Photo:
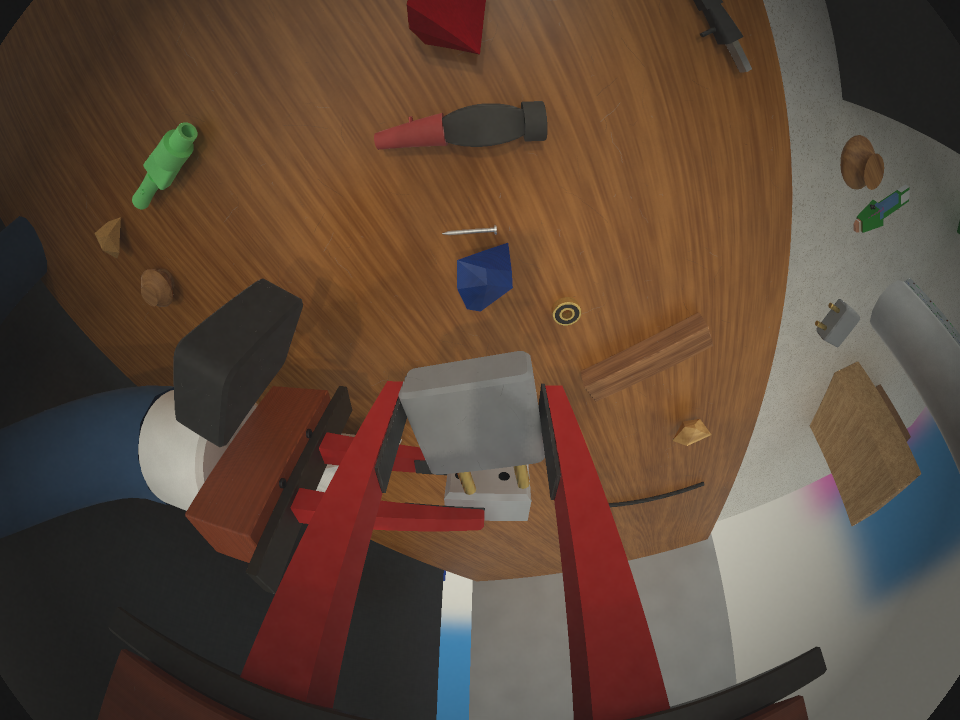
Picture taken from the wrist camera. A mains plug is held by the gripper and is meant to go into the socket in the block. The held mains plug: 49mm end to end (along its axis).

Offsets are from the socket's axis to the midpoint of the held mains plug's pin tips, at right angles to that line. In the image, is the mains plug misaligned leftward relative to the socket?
No
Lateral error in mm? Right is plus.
5.9 mm
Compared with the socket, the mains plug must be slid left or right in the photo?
Left
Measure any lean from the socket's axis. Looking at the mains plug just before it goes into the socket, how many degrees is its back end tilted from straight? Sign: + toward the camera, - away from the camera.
-2°
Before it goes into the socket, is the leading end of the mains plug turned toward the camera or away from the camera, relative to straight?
toward
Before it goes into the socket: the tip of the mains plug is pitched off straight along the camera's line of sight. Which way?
Toward the lens
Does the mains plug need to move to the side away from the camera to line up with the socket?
Yes
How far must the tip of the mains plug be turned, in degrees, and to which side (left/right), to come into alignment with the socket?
13 degrees, left
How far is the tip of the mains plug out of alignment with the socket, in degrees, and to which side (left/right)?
13 degrees, right
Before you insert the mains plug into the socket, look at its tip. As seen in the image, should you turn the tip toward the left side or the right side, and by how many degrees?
The left side, 13 degrees
